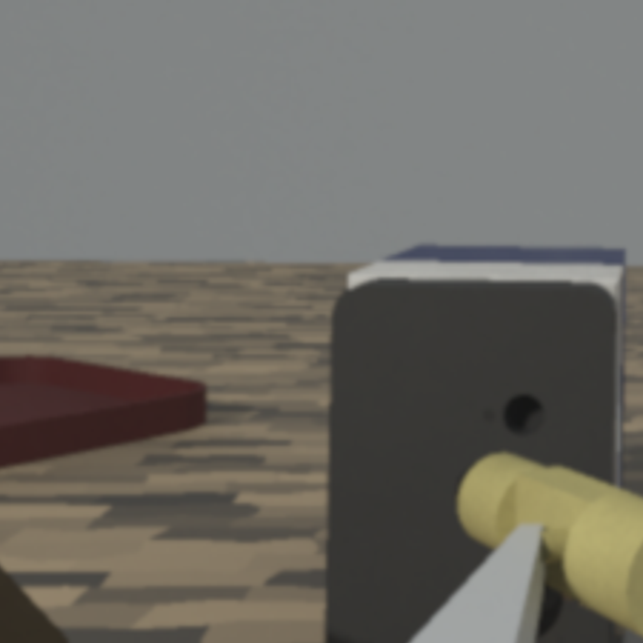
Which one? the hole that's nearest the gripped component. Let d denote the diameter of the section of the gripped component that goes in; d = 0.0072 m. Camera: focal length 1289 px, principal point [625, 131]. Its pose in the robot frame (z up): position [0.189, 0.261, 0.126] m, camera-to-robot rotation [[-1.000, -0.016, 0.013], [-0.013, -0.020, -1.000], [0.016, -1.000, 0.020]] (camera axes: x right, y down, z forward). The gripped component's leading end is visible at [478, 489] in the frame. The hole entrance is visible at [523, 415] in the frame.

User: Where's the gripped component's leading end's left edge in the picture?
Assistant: [453, 492]

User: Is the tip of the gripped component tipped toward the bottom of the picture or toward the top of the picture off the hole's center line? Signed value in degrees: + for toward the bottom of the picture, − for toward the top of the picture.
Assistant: 1

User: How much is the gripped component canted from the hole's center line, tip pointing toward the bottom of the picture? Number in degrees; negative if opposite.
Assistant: 1

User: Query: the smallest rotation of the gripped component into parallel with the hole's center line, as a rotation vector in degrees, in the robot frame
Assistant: [-2, 0, -32]

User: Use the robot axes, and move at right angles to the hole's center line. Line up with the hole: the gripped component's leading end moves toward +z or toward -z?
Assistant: -z

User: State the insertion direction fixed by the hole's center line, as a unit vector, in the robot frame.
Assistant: [0.00, -1.00, 0.00]

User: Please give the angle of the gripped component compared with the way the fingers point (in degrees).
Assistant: 32 degrees

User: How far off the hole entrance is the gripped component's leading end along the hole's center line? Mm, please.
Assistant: Can't tell exactly from nearly end-on: probably 46 to 71 mm. A side view would help.

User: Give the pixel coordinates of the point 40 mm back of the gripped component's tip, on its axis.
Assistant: [636, 561]

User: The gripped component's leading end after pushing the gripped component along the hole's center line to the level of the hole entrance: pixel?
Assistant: [523, 397]

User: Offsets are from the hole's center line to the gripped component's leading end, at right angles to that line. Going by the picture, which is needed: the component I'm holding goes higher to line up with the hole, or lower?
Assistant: lower

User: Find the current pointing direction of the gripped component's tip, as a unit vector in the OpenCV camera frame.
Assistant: [-0.52, 0.04, 0.85]

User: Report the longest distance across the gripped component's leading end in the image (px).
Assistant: 56 px

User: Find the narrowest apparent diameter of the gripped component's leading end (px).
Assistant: 47 px

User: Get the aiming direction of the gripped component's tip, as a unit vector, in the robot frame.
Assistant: [0.53, -0.84, -0.03]

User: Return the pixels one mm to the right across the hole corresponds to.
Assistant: 5.4

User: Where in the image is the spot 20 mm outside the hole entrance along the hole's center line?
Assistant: [513, 438]

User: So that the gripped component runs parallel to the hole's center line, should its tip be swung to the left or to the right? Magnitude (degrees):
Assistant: Right, 32 degrees

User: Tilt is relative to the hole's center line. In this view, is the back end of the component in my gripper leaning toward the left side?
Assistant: No
